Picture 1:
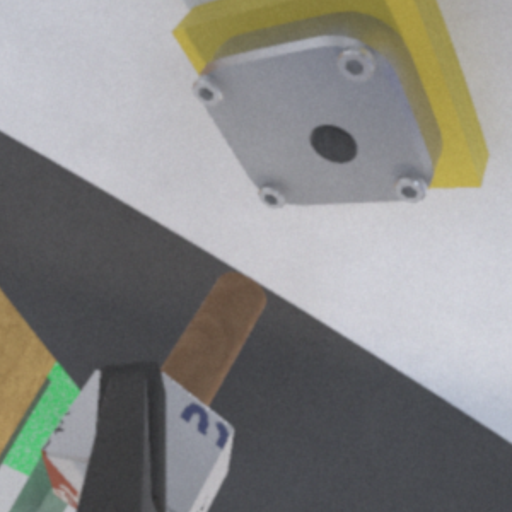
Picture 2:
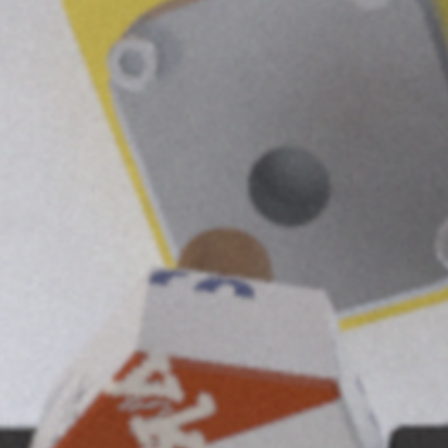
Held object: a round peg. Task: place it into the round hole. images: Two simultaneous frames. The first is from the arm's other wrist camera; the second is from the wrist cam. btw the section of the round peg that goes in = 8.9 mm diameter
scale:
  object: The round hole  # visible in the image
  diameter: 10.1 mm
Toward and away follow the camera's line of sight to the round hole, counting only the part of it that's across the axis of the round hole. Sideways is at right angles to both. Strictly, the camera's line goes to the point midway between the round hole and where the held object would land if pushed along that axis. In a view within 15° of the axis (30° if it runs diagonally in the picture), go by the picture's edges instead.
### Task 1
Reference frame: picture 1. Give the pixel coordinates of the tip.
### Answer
(243, 289)
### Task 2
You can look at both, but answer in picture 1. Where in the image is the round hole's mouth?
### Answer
(333, 144)
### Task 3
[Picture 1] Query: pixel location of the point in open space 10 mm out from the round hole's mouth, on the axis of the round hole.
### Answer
(316, 177)
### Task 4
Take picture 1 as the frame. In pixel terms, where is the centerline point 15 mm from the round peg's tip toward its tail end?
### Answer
(205, 352)
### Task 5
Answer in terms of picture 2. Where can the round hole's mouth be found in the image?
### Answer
(288, 187)
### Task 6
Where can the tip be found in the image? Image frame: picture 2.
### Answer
(224, 269)
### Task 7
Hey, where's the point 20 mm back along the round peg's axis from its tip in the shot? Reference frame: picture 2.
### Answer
(219, 358)
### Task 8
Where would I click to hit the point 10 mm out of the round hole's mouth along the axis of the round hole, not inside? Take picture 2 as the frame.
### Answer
(274, 210)
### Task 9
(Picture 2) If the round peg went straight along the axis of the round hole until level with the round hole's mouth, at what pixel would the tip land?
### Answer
(290, 165)
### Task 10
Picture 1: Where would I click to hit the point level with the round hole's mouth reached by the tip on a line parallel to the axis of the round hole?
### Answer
(320, 141)
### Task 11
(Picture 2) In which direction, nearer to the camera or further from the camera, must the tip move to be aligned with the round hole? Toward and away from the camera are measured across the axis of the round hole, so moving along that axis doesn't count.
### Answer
Further
